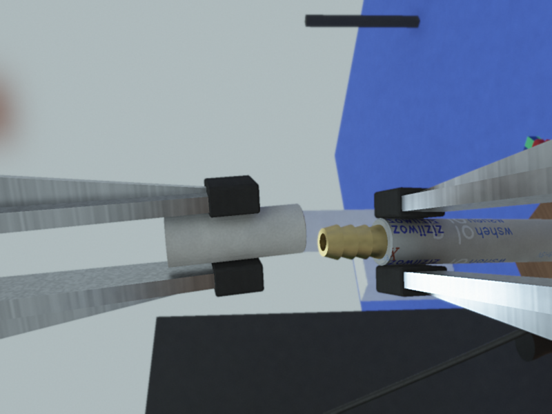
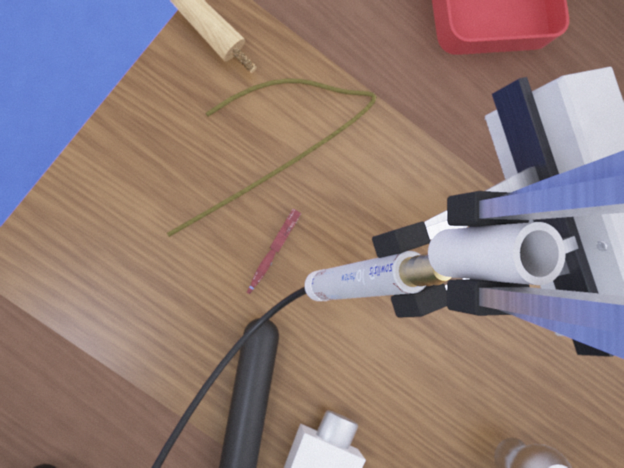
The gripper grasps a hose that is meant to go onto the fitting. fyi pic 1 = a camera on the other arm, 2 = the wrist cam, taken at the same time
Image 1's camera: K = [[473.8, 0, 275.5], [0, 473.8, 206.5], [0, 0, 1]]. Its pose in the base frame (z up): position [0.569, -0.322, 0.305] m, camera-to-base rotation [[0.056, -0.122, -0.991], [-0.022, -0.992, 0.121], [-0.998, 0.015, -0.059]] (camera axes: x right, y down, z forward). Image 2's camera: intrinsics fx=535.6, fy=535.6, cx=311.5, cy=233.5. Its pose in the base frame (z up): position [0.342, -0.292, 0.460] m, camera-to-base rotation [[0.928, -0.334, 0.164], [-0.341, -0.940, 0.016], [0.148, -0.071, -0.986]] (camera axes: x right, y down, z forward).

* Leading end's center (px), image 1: (300, 228)
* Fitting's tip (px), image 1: (322, 242)
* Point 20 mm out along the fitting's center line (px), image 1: (264, 242)
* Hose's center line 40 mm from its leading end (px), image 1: (177, 240)
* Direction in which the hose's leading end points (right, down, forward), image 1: [0.98, -0.09, 0.20]
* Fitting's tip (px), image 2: (443, 267)
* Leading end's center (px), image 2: (449, 252)
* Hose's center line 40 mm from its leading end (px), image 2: (530, 253)
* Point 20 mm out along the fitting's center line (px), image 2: (480, 261)
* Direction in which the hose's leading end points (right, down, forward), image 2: [-0.30, 0.03, 0.95]
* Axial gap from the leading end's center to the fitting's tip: 7.6 mm
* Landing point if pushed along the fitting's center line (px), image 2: (436, 255)
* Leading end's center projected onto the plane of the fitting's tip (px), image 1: (321, 228)
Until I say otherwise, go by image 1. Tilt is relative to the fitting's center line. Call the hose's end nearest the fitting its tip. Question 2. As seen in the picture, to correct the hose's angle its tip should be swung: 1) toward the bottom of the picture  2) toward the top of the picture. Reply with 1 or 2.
1
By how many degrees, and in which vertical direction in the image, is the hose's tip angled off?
5° up
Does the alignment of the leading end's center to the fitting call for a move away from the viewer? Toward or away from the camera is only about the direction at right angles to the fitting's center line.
No
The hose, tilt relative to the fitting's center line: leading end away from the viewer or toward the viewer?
Toward
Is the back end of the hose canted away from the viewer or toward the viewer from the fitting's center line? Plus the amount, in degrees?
Away, 5 deg
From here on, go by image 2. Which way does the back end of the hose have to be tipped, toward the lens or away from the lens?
Away from the lens
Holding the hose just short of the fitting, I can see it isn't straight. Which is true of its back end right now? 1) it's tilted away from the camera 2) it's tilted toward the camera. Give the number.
2
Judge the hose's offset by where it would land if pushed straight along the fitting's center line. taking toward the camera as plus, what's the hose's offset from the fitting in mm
+1.9 mm
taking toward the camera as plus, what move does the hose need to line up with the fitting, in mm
-1.9 mm
